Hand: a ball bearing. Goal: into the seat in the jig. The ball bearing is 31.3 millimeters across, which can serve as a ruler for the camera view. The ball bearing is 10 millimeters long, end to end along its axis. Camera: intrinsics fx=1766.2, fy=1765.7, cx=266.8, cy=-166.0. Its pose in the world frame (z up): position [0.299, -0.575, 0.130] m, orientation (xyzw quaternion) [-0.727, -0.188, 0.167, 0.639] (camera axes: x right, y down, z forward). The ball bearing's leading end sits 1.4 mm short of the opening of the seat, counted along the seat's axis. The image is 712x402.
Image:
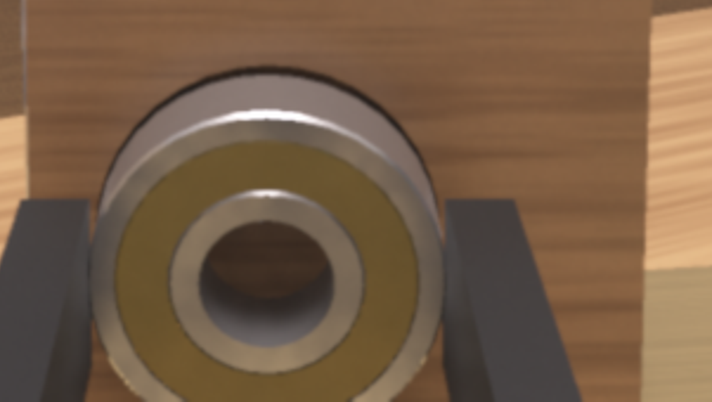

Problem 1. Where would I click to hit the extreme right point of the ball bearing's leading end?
[438, 229]

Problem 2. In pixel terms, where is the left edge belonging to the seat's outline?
[95, 244]

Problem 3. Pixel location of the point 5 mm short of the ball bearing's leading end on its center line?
[267, 261]

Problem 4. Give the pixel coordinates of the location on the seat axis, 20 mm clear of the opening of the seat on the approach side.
[273, 319]

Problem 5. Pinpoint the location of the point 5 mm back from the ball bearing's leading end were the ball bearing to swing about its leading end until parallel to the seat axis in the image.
[269, 257]

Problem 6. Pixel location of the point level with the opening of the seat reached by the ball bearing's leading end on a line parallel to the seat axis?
[267, 232]

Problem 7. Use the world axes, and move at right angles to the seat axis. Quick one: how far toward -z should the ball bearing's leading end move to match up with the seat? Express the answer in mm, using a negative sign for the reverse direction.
+0.1

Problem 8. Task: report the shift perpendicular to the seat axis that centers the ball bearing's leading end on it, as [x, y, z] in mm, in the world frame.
[0.0, 0.0, -0.1]

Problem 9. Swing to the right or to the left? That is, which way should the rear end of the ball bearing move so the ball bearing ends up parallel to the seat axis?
Right

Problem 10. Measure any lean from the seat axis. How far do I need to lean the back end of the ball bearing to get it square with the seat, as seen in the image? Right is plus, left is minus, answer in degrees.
2°

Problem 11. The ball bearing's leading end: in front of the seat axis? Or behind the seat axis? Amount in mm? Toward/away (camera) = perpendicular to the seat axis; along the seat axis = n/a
0.1 mm in front

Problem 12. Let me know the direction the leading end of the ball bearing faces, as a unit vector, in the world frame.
[-0.47, 0.88, 0.07]
